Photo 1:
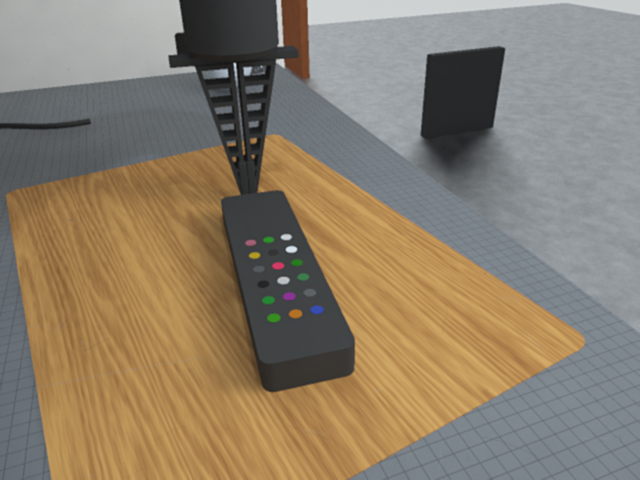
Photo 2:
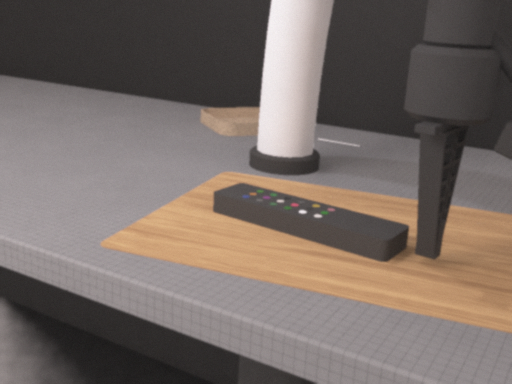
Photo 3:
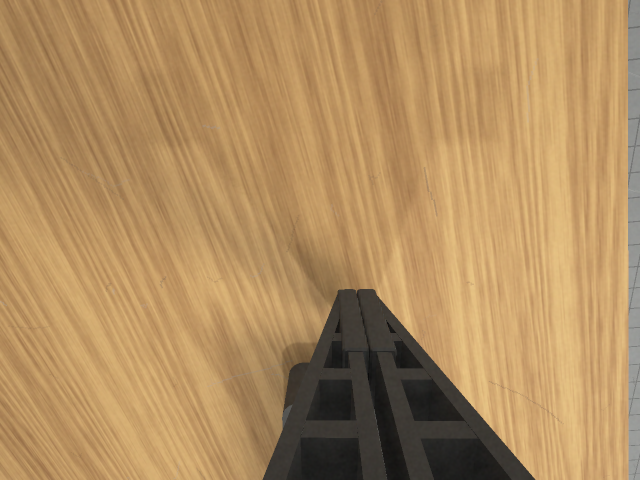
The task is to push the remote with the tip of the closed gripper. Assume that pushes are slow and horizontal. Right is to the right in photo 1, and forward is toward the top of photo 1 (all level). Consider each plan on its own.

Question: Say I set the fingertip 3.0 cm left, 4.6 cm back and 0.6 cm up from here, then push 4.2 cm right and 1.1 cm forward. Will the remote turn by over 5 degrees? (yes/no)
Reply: yes

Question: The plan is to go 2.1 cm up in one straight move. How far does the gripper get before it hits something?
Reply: All the way

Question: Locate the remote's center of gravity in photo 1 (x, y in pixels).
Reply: (275, 268)

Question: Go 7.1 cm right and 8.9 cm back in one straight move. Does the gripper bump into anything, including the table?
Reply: Yes

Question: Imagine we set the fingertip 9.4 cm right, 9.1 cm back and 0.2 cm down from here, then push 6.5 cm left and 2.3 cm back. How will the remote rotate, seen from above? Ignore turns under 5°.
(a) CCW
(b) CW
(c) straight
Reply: c

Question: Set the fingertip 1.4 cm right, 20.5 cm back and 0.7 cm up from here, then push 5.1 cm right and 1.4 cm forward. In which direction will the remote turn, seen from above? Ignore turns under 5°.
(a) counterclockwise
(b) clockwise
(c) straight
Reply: a

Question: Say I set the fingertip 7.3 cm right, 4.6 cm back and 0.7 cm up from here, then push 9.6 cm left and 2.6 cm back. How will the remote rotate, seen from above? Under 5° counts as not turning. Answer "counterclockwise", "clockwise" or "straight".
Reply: counterclockwise

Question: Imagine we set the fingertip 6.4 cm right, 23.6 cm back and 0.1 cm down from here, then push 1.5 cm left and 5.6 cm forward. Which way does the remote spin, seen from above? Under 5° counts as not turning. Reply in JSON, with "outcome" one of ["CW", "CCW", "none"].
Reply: {"outcome": "none"}

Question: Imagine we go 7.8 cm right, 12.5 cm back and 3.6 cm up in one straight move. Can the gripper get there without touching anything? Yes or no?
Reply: No

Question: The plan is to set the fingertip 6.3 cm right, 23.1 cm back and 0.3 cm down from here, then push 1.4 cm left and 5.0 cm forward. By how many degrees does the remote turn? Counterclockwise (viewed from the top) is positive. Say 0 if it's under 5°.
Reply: 0
